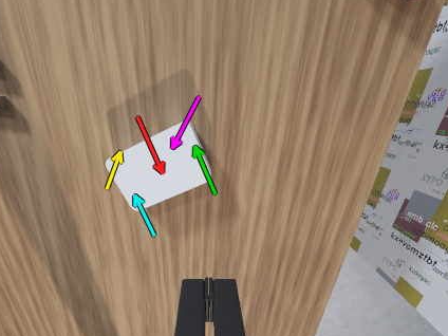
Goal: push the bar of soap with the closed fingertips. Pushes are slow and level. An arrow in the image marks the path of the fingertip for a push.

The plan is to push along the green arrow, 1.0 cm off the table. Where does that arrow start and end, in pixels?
From (215, 193) to (195, 147)

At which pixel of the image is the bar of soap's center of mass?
(160, 167)

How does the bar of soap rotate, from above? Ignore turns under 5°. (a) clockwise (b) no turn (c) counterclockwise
c
